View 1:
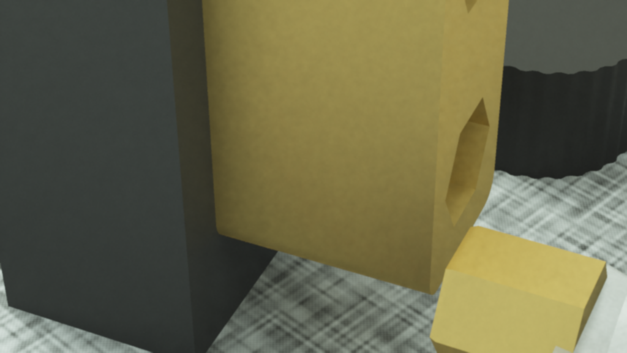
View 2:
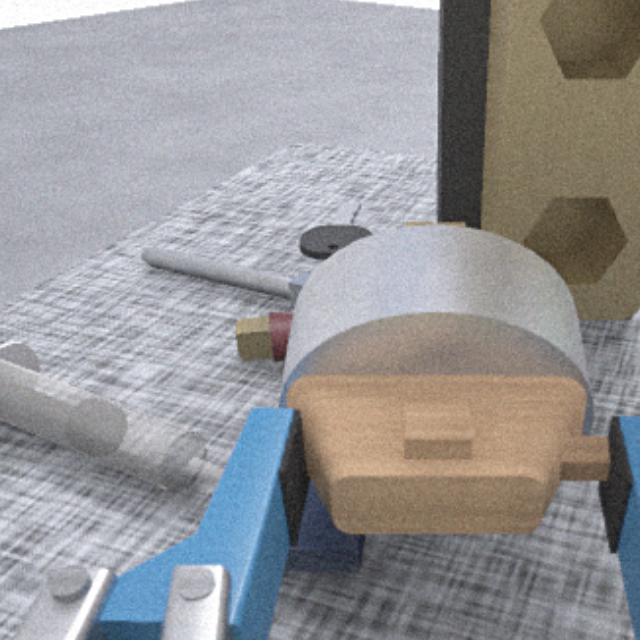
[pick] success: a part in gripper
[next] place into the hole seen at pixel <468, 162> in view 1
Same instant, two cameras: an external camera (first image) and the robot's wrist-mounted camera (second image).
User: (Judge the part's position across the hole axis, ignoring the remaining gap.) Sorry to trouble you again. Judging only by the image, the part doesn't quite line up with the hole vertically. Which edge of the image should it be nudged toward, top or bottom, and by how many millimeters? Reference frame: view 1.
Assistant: Top, 24 mm
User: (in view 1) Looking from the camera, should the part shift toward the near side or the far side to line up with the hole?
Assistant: Far side
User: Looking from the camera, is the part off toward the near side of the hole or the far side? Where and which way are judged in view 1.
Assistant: Near side
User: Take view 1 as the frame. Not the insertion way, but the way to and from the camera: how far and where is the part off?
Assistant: 25 mm too close to the camera
